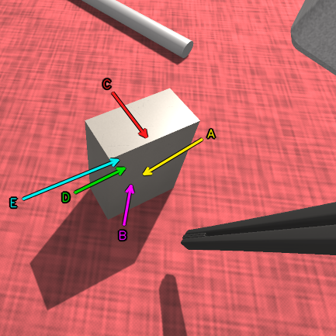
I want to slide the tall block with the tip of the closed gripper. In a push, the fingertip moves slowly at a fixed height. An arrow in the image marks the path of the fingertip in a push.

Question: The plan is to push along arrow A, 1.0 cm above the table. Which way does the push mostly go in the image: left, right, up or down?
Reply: left

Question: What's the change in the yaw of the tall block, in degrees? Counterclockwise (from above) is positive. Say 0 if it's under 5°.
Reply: 0
